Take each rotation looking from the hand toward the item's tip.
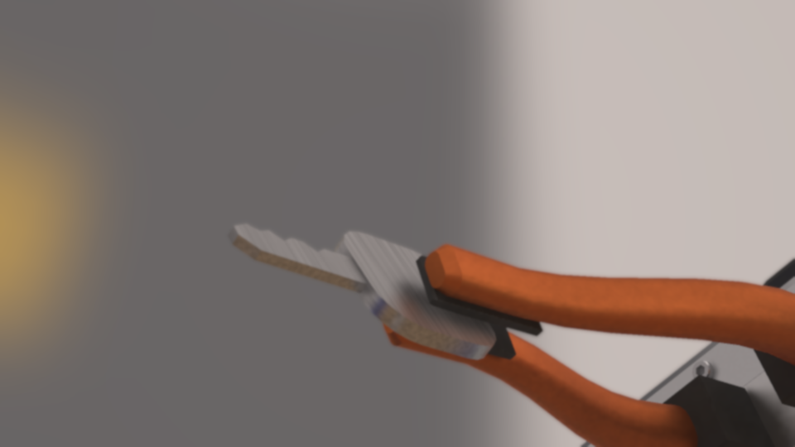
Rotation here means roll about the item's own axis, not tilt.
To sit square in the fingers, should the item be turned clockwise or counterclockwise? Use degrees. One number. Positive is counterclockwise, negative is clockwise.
15
